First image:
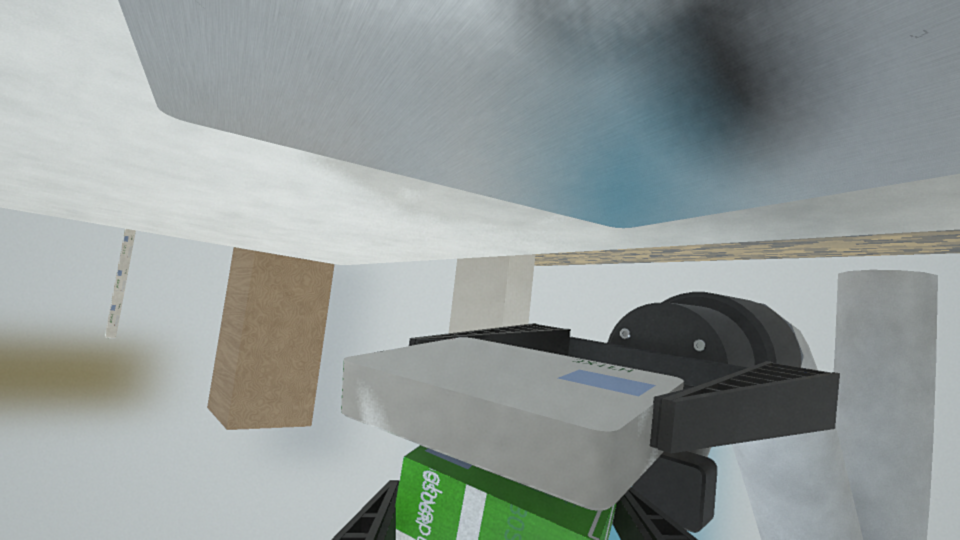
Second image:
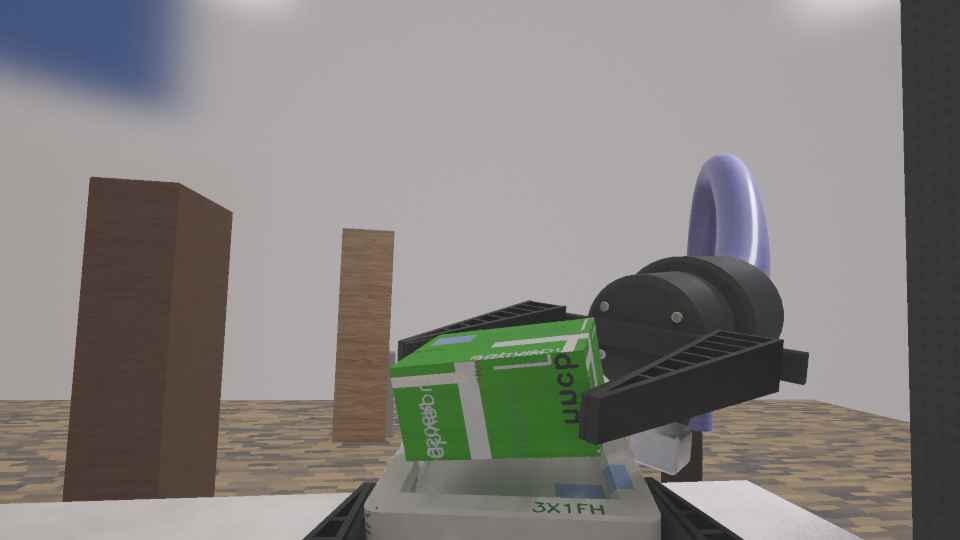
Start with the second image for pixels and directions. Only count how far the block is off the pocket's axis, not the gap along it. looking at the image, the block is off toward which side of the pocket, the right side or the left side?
the right side
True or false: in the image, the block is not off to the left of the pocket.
True
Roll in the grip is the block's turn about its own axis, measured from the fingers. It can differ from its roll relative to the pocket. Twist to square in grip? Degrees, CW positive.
+25°
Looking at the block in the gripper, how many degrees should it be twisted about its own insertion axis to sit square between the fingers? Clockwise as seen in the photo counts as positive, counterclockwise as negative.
25°
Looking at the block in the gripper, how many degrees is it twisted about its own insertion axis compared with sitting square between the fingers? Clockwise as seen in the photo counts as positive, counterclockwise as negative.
-25°
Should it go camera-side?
No.
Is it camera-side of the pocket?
Yes.
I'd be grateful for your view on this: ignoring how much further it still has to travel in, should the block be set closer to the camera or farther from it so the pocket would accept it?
farther
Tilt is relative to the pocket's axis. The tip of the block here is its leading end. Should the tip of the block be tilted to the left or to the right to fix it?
The tip should be tilted to the left.
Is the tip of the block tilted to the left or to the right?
The tip is tilted to the right.
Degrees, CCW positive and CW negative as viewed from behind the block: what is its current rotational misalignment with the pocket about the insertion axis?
-11°
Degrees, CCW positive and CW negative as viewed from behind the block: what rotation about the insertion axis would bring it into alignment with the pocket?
11°
